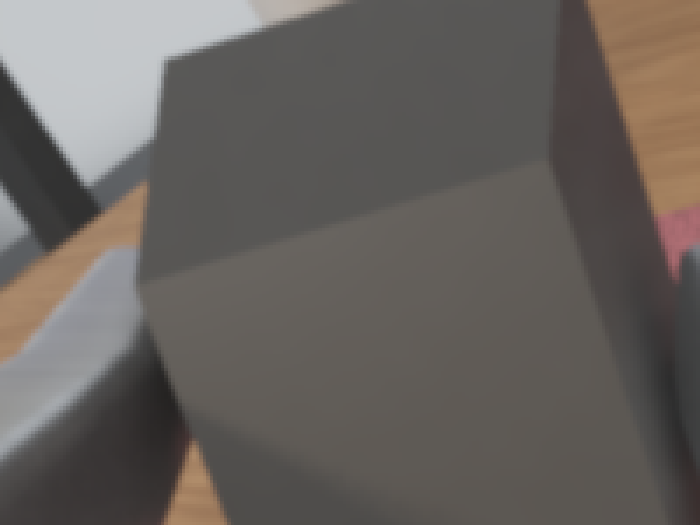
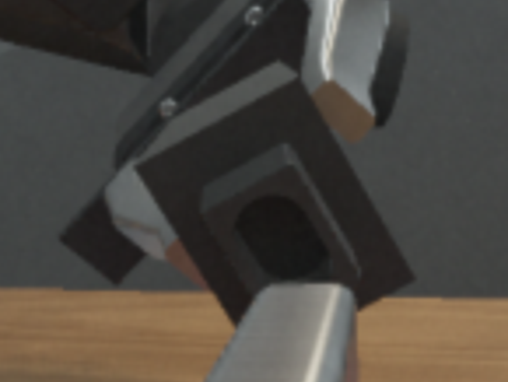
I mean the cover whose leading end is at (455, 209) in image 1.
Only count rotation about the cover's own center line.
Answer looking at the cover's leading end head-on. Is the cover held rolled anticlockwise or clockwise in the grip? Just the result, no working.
Clockwise
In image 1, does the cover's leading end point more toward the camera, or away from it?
Away
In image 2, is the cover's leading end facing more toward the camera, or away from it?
Toward
